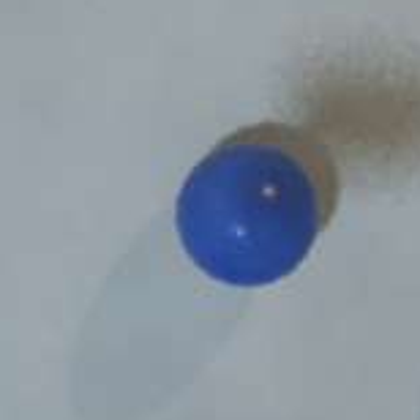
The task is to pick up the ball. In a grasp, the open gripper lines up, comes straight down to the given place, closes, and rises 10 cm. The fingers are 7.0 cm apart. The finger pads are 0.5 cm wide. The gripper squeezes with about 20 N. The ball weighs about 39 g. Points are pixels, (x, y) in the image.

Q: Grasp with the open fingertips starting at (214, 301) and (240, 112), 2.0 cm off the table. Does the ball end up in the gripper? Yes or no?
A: Yes
